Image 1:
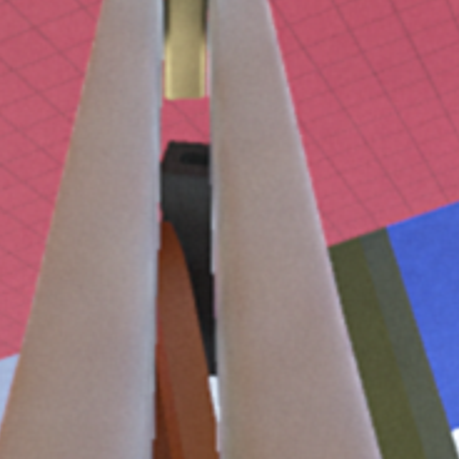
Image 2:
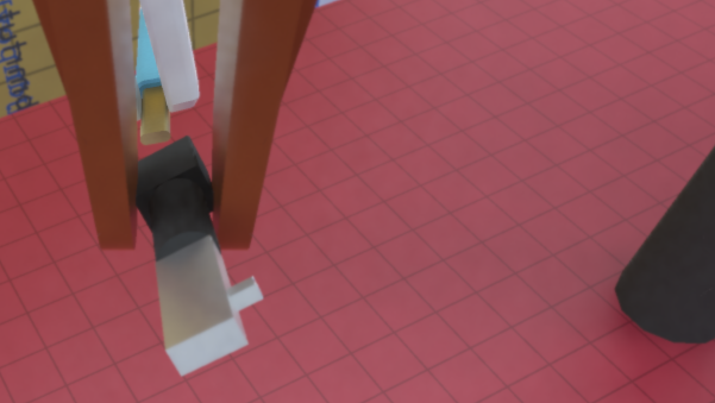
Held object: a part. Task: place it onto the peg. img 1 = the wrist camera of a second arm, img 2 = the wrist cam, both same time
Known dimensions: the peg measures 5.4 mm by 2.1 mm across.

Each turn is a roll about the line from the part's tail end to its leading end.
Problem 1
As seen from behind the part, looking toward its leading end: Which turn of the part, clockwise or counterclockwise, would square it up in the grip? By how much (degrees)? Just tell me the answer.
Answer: Clockwise, 27°
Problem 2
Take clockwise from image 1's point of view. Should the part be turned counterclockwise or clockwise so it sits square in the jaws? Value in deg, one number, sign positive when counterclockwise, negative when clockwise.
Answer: 27
